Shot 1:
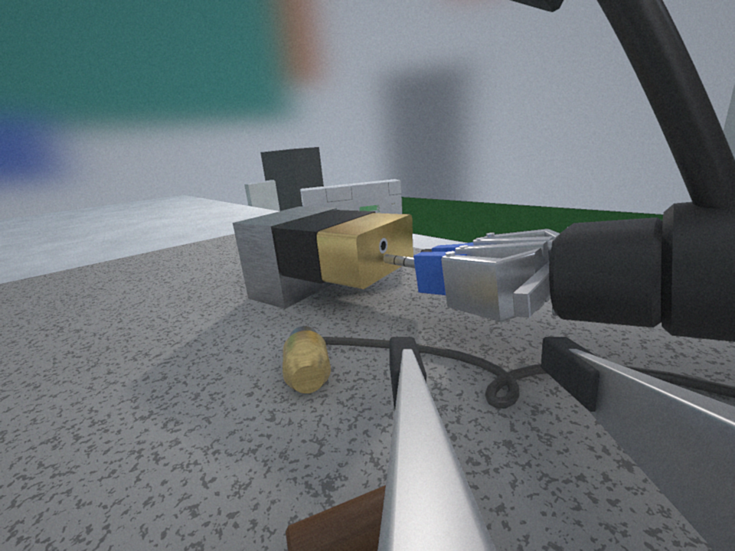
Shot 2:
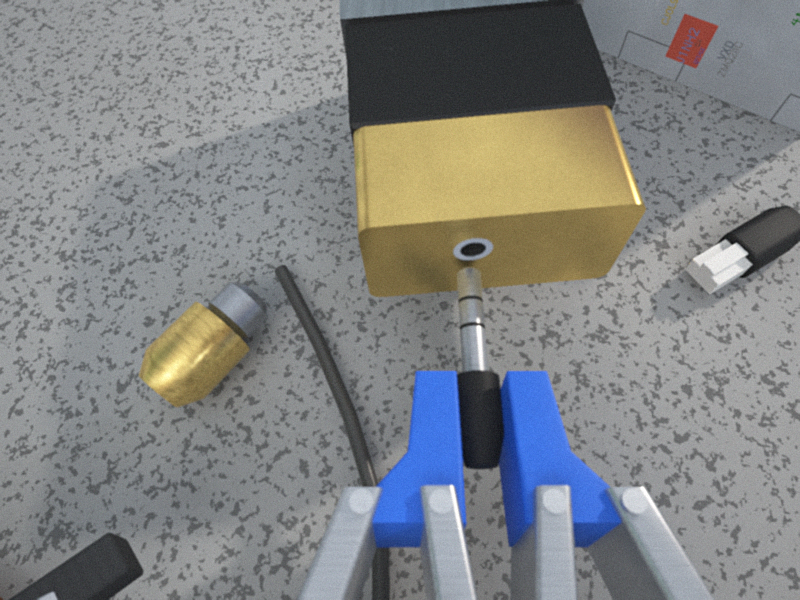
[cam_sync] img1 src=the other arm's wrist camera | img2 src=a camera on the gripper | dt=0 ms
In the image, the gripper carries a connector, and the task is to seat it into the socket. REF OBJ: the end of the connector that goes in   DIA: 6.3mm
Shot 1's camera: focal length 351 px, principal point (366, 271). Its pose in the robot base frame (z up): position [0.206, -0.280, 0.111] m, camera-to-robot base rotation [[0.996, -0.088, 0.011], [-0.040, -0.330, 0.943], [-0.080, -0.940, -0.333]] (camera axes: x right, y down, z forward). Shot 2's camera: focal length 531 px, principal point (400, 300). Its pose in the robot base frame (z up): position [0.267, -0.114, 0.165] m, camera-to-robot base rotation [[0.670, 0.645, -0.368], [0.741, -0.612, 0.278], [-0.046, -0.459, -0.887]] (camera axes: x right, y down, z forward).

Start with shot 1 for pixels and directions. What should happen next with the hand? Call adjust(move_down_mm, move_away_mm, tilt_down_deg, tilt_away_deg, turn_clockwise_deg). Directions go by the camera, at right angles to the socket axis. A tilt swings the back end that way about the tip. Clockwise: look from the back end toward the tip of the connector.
adjust(-8.2, -2.1, -2, 4, 0)
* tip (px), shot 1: (385, 258)
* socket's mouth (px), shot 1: (383, 245)
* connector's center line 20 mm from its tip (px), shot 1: (410, 262)
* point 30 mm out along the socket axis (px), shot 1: (424, 250)
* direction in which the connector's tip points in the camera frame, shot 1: [-0.77, -0.16, 0.62]
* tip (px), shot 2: (468, 271)
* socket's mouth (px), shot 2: (473, 249)
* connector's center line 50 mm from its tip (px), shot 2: (481, 462)
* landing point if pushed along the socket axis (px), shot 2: (467, 266)
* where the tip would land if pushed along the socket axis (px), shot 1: (383, 258)

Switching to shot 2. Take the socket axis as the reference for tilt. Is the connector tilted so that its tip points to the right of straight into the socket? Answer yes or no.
yes

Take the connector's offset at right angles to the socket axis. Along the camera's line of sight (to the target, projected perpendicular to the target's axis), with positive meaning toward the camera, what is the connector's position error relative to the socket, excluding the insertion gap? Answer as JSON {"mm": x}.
{"mm": -8.2}

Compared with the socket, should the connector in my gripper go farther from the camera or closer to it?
It should go closer to the camera.
